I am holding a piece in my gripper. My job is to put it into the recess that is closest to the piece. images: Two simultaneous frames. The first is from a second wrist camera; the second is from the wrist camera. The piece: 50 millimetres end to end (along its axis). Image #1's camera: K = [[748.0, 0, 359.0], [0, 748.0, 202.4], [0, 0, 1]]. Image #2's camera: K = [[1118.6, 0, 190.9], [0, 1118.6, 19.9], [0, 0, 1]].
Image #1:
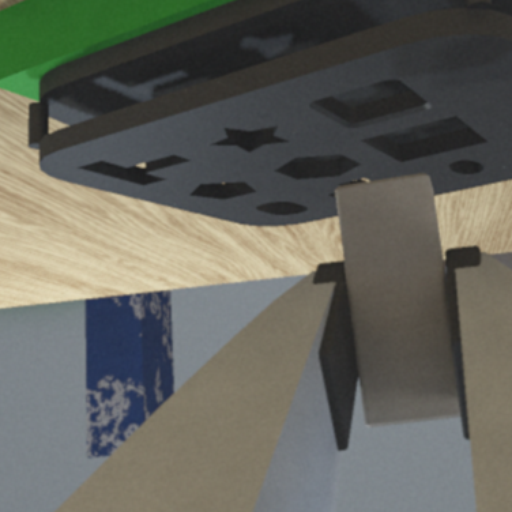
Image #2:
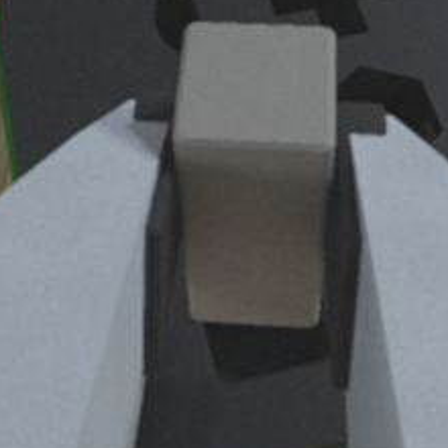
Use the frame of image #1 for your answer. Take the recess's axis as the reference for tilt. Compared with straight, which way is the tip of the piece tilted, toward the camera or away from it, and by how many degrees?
Toward the camera, 4°
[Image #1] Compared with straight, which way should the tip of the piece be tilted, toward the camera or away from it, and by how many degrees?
Away from the camera, 4°
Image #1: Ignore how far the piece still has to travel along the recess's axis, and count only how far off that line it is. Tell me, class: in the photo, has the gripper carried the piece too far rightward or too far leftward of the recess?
It has carried it too far rightward.
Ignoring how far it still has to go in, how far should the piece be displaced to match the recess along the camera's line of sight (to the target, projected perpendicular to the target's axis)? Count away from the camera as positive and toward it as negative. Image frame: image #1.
+0.8 mm
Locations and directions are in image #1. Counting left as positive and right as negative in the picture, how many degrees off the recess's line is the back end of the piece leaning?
-2°
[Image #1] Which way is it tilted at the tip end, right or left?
left
